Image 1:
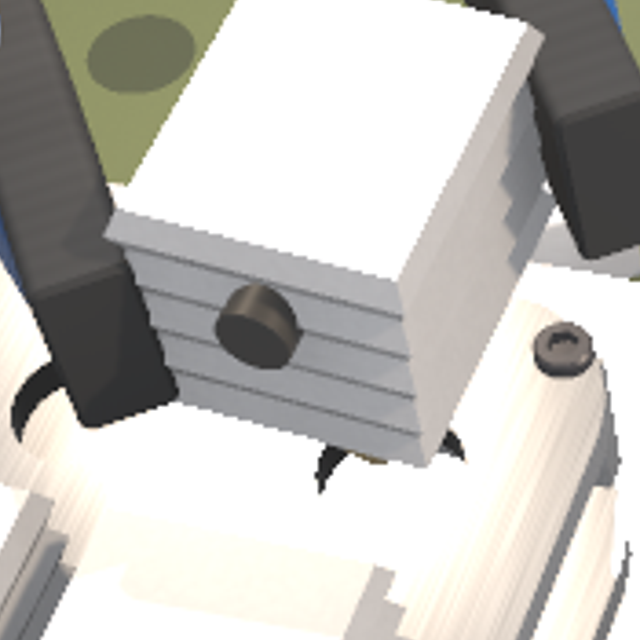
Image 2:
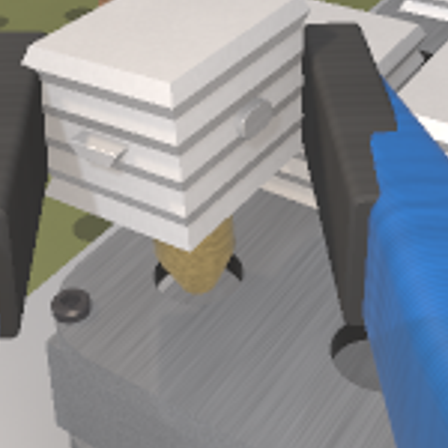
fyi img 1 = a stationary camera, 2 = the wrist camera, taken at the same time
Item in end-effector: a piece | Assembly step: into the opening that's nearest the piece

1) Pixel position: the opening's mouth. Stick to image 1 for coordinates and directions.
[390, 468]
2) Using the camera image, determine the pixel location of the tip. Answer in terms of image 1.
[380, 440]
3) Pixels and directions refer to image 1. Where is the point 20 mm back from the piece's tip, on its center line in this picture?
[354, 285]
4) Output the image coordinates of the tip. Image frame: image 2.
[199, 281]
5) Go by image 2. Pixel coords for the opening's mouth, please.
[198, 273]
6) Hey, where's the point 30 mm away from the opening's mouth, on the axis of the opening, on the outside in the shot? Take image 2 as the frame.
[189, 85]
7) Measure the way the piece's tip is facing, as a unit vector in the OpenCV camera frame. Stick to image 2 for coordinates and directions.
[0.09, 0.93, 0.36]
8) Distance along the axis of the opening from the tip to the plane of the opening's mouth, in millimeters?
1 mm
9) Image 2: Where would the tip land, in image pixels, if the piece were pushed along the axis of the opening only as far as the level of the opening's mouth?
[199, 285]
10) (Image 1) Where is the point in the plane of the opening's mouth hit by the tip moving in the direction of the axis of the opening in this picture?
[381, 445]
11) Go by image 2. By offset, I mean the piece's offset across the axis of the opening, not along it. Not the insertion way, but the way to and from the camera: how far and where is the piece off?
3 mm too close to the camera
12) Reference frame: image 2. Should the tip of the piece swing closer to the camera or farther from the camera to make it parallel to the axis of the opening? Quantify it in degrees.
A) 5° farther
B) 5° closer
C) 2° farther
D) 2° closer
C
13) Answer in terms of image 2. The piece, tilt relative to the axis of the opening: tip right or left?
right
